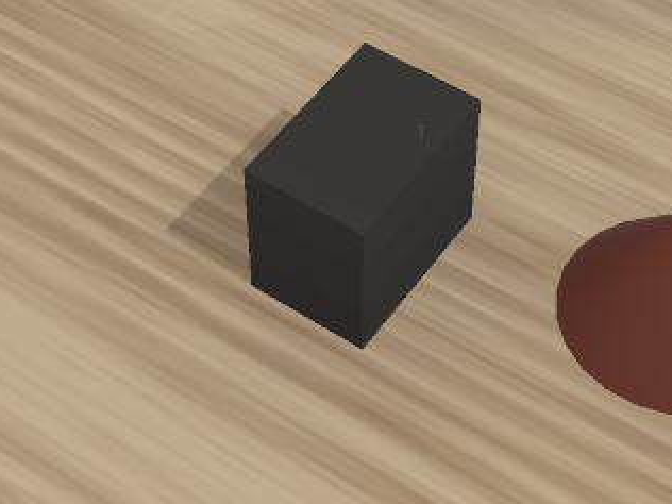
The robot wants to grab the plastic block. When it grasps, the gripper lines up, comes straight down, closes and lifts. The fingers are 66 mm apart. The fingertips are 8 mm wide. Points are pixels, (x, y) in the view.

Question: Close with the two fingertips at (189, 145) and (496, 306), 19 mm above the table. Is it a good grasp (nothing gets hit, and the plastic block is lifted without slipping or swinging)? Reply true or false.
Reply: true
